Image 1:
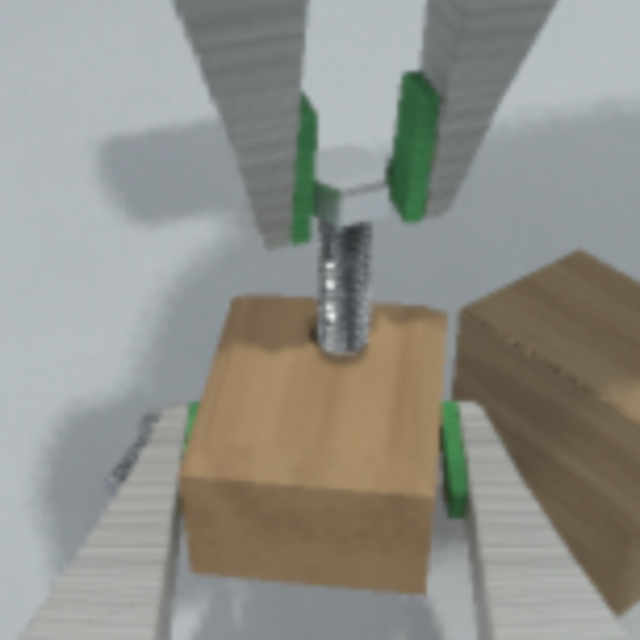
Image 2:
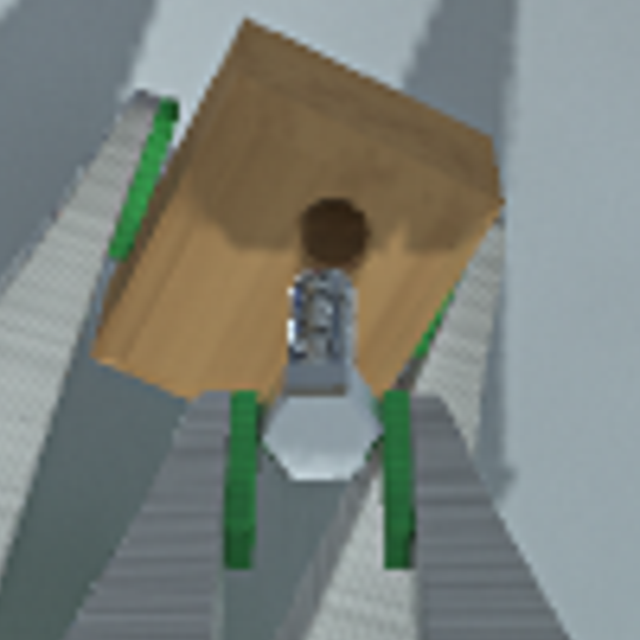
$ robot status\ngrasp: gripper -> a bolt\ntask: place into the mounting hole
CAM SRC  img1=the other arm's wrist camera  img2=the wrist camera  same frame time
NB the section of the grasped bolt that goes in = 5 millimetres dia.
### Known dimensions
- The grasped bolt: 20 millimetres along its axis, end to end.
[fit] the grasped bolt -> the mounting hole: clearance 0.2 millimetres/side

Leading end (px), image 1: [343, 339]
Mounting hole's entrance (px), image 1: [336, 330]
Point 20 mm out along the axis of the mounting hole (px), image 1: [337, 155]
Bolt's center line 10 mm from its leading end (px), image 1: [344, 256]
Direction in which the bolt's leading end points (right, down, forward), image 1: [0.00, 0.70, 0.71]
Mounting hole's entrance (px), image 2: [334, 236]
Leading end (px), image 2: [323, 293]
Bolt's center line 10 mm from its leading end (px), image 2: [321, 362]
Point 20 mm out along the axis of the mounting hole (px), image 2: [335, 365]
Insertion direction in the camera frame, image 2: [0.00, -0.56, 0.83]
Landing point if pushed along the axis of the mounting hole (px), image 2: [323, 282]
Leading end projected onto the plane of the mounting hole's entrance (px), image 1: [343, 355]

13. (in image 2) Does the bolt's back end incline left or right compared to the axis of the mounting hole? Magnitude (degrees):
1° left

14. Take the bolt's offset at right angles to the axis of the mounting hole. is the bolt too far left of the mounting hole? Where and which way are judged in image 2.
yes

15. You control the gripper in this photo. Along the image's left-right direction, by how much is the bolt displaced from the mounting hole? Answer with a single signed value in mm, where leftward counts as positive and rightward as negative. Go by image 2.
+1 mm

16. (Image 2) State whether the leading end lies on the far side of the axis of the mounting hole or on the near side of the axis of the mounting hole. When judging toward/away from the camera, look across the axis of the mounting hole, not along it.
Far side
